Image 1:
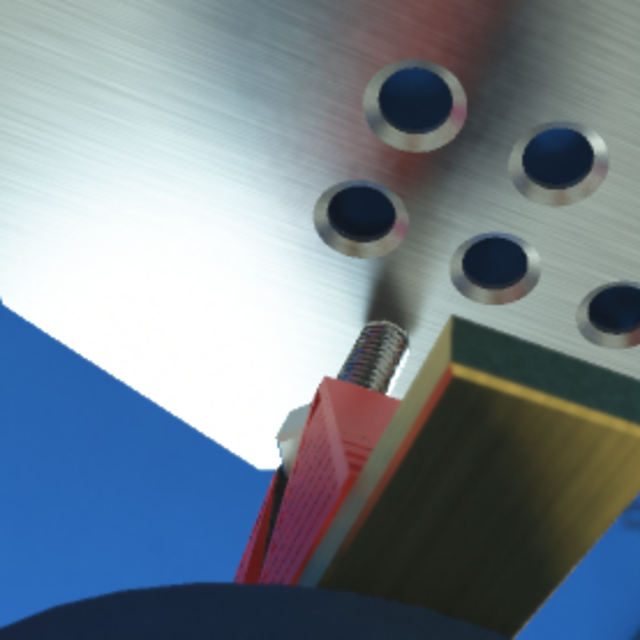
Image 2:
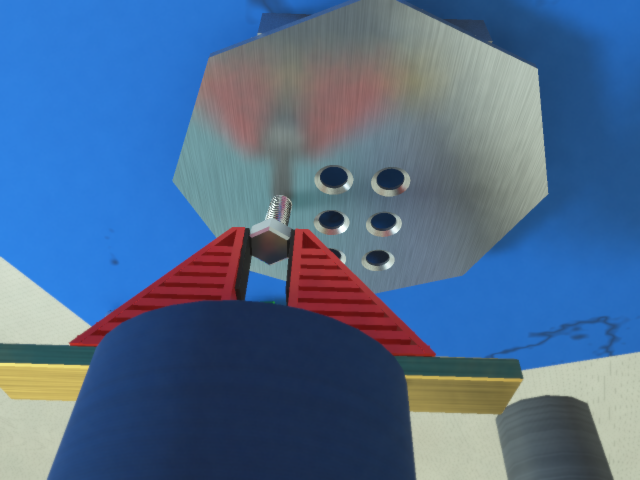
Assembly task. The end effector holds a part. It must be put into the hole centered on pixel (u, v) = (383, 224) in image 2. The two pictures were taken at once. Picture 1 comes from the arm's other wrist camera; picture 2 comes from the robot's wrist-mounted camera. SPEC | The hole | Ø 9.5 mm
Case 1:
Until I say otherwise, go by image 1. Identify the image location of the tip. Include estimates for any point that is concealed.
(386, 340)
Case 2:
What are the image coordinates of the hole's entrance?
(558, 165)
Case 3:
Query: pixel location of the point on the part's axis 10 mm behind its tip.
(364, 381)
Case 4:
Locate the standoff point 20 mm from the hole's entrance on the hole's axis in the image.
(566, 260)
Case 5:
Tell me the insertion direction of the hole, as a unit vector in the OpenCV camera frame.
[0.02, -0.73, 0.68]
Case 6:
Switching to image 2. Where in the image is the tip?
(281, 204)
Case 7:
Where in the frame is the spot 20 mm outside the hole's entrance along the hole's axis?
(387, 266)
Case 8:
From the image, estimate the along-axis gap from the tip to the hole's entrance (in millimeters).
1 mm
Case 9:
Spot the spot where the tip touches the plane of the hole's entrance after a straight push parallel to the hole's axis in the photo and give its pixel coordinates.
(281, 202)
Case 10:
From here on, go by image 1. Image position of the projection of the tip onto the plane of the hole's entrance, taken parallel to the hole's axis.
(386, 335)
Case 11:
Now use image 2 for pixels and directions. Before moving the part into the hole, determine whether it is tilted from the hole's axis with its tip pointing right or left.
right
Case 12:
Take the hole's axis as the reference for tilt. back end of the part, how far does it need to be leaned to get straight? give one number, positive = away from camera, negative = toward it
+15°
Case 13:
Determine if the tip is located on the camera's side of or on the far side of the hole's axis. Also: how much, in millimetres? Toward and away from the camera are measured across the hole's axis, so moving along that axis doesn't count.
camera's side, 11 mm
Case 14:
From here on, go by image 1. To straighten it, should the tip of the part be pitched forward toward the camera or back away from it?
The tip should be pitched forward toward the camera.
